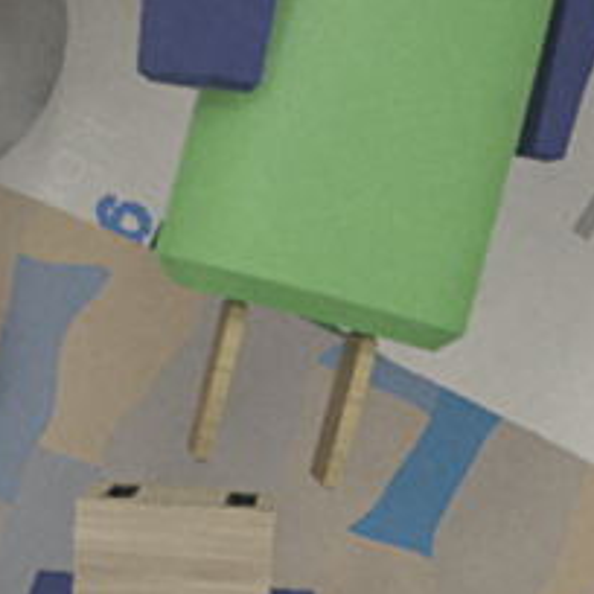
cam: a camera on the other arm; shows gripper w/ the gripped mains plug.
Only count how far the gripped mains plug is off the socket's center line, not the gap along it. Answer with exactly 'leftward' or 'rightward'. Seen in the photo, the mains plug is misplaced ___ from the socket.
rightward

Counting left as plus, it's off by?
-8 mm

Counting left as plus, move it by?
8 mm

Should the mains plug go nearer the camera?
No

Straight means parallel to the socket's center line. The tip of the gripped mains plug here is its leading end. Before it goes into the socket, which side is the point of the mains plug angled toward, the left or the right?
It's angled toward the left.
